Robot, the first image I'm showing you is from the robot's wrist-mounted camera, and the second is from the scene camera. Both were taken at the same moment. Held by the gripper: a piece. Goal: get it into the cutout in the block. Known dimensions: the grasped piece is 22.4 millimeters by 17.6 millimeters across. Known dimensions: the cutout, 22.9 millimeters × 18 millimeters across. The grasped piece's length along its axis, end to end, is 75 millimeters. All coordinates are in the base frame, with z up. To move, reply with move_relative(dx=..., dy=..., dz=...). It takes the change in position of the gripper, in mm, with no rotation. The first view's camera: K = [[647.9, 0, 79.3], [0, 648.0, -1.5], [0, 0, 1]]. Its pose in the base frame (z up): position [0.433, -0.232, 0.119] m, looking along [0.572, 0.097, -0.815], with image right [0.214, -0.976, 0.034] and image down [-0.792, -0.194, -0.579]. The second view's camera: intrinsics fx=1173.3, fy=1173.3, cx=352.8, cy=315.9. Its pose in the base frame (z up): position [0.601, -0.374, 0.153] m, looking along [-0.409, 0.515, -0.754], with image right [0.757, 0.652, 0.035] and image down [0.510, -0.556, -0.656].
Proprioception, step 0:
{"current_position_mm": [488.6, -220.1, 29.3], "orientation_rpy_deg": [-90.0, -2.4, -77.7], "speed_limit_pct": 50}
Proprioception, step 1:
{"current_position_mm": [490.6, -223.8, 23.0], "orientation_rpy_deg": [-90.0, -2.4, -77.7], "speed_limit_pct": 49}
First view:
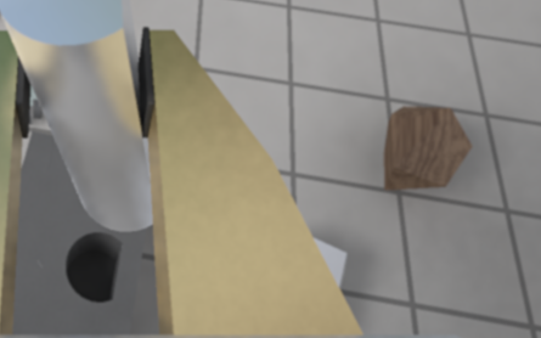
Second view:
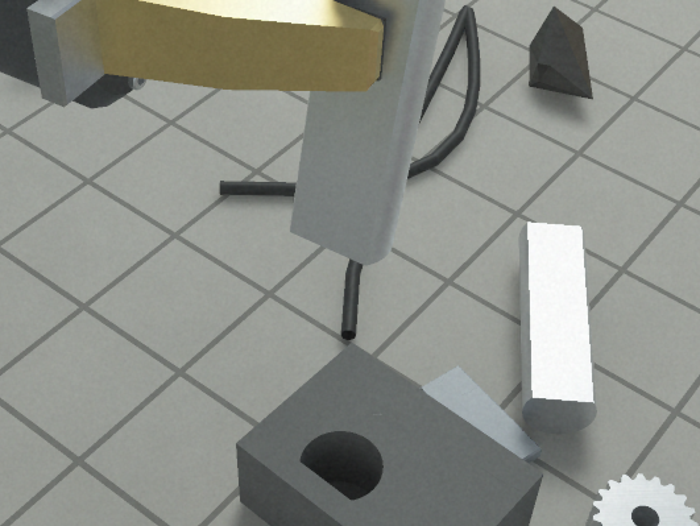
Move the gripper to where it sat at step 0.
move_relative(dx=-2.0, dy=3.7, dz=6.3)

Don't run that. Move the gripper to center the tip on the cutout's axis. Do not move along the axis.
move_relative(dx=1.8, dy=1.6, dz=0.0)

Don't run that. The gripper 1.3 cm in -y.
move_relative(dx=0.0, dy=-13.0, dz=0.0)
